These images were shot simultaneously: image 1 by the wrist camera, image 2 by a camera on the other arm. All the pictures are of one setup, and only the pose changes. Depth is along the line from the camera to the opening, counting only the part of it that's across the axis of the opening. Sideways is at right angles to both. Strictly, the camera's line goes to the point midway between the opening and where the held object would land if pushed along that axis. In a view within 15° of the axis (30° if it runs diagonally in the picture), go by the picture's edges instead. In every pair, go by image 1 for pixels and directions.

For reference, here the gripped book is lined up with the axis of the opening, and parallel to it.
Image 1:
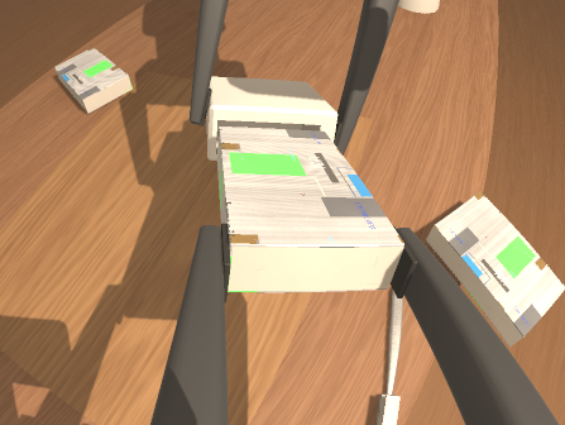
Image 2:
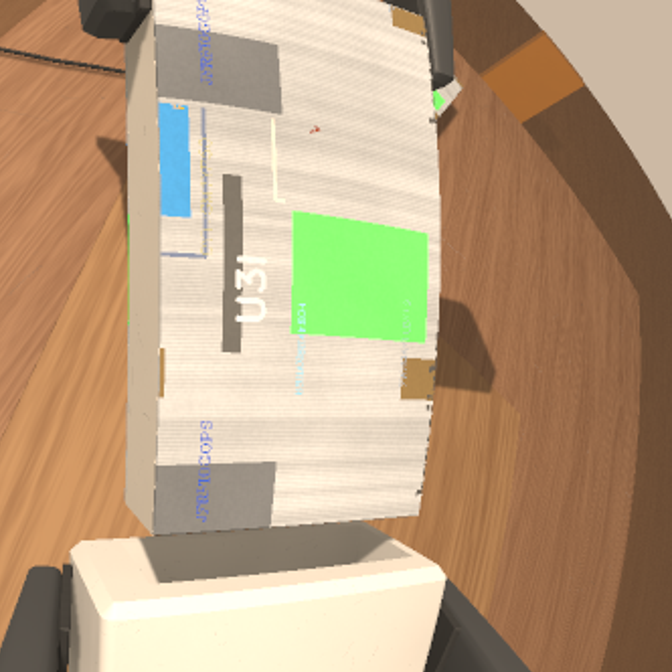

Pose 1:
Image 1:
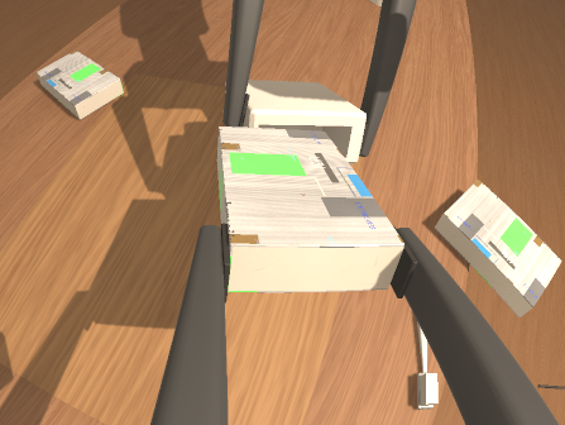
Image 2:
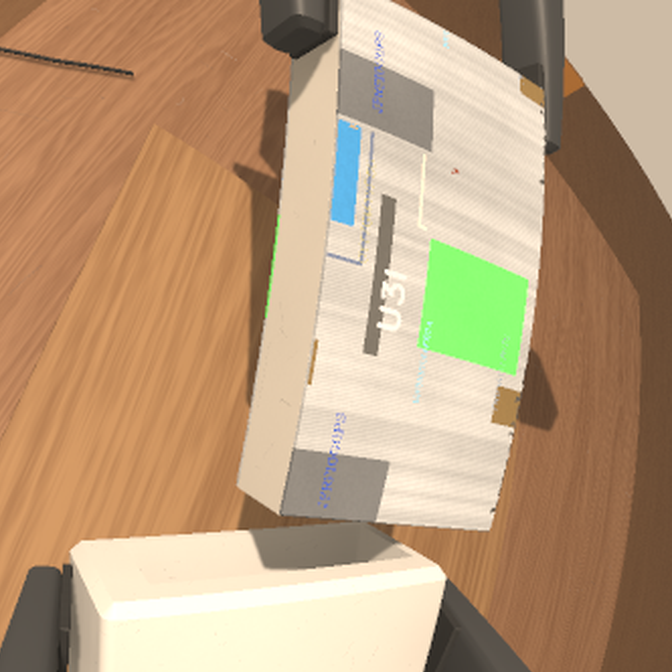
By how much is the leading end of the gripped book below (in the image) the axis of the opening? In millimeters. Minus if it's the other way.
-2

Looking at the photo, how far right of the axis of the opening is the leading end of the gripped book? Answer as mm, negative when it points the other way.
-25

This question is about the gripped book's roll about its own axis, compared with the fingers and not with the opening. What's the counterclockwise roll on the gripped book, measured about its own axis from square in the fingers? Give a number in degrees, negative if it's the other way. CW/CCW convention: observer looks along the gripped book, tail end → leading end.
0
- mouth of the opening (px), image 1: (305, 142)

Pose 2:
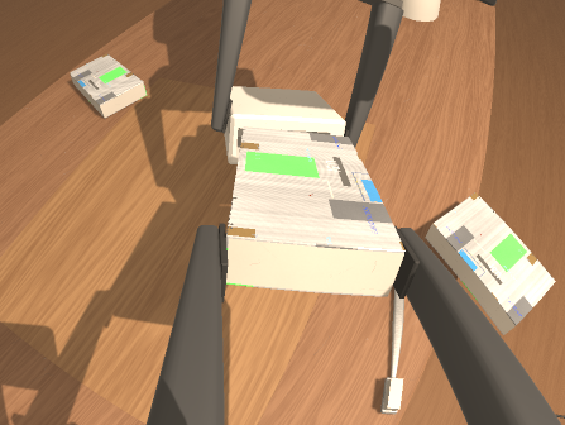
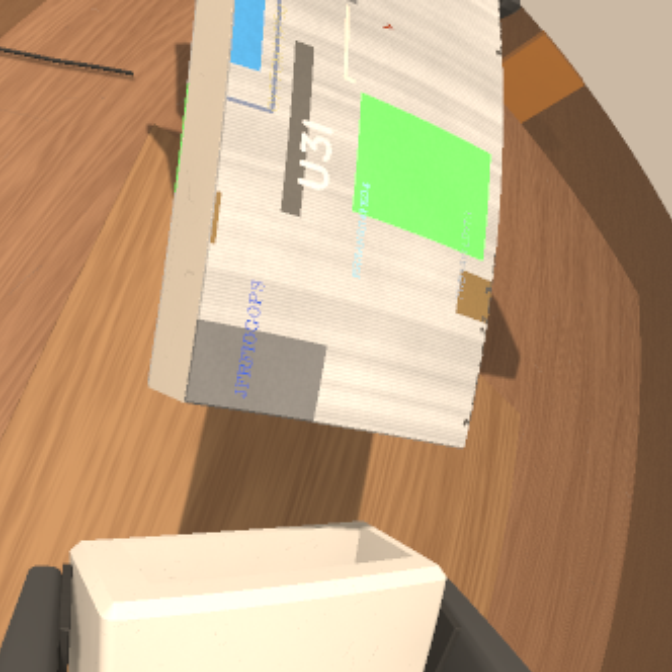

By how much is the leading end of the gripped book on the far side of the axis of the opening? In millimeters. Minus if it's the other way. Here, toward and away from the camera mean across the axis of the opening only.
-9

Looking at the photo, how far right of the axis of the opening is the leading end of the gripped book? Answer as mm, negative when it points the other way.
5

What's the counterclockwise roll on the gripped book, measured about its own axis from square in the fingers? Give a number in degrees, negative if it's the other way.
0
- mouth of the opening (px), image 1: (283, 145)
